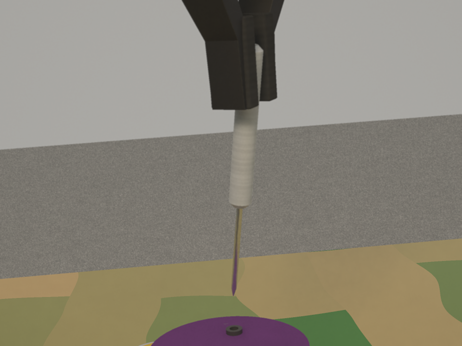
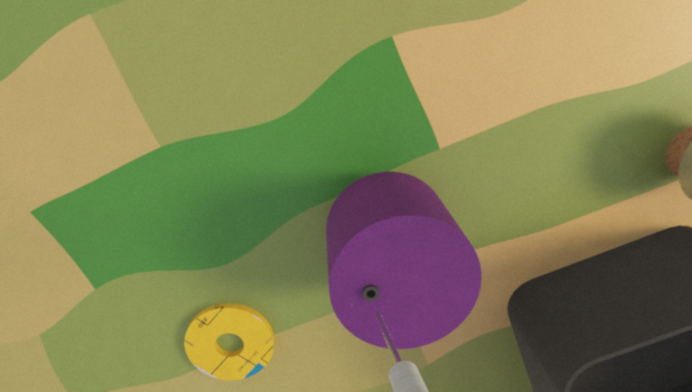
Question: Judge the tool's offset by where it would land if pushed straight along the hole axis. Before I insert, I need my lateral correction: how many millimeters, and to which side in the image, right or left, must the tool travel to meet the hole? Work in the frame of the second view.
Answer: 1.0 mm, left
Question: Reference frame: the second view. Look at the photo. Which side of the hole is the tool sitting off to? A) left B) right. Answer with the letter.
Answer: B
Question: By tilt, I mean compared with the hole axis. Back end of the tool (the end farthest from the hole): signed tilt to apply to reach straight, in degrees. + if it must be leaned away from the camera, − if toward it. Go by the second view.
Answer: 8°
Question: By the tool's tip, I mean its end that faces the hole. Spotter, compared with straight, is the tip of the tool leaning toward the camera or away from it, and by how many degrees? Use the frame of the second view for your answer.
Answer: Away from the camera, 8°
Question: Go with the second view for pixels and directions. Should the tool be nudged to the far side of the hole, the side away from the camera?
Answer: Yes
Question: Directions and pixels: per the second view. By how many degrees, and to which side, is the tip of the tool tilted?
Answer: 5° to the left
